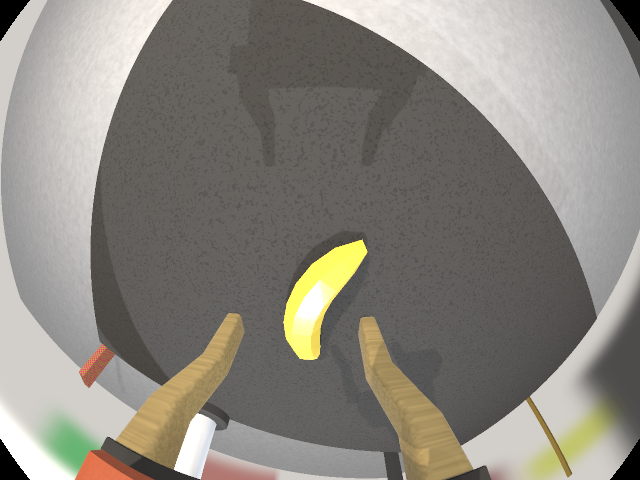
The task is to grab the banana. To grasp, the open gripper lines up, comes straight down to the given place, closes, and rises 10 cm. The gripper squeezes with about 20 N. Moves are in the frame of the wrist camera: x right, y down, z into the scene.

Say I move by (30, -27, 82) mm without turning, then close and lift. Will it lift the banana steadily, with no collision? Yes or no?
No

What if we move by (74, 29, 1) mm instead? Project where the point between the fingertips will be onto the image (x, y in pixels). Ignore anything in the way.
(440, 368)

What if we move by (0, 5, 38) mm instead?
(304, 313)

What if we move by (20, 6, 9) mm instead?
(341, 332)

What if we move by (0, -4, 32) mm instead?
(304, 302)
